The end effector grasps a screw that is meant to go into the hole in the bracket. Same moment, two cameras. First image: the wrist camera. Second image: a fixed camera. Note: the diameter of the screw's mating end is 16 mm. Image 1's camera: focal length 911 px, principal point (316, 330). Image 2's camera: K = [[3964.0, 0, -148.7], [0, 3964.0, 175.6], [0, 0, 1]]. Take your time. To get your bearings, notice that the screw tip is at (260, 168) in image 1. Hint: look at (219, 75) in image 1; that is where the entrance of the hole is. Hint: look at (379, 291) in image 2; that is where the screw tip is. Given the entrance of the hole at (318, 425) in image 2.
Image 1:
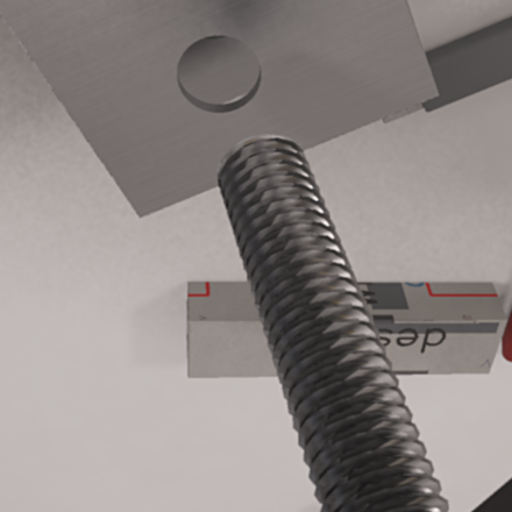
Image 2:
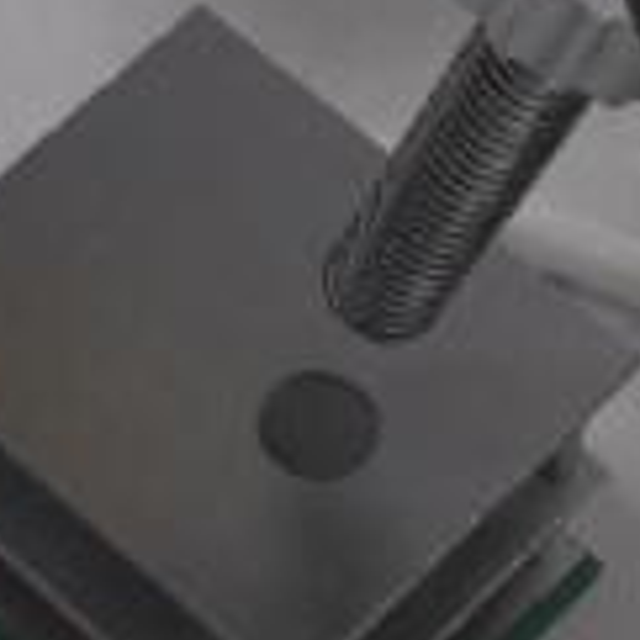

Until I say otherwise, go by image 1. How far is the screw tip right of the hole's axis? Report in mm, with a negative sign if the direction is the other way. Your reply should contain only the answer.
5

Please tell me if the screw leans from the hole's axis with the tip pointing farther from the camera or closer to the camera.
closer

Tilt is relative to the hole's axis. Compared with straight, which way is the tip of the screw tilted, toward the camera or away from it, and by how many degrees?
Toward the camera, 8.8°

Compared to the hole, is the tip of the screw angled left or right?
Left.

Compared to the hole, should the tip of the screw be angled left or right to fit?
Right.
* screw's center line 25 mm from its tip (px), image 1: (299, 275)
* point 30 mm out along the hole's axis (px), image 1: (227, 161)
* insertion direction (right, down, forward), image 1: [-0.12, -0.69, 0.72]
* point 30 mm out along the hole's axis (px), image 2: (336, 310)
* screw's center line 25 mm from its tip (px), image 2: (441, 200)
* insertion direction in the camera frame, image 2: [0.02, 0.53, 0.85]
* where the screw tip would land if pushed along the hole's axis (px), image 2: (358, 414)
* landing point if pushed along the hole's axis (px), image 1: (247, 76)
